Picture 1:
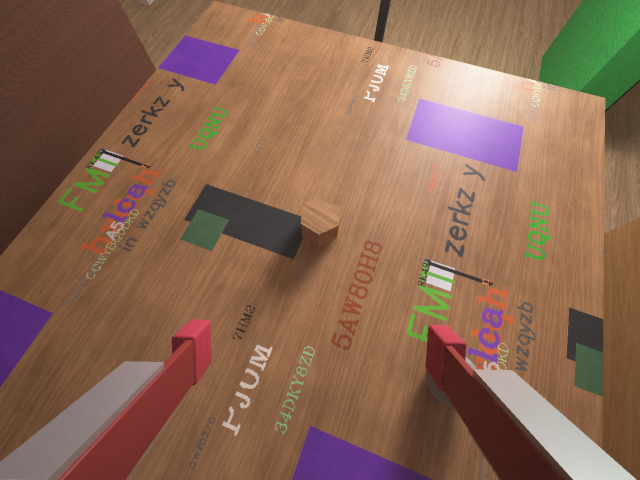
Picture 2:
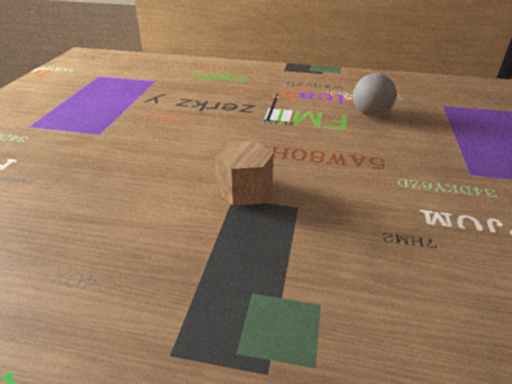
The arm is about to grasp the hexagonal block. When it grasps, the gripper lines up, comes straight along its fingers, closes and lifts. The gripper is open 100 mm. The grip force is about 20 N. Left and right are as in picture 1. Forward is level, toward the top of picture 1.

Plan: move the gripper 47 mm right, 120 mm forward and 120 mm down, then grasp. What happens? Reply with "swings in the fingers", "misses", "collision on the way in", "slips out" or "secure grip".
collision on the way in

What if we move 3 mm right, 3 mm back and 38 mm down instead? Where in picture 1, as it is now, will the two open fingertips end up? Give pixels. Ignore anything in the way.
(236, 352) and (409, 356)
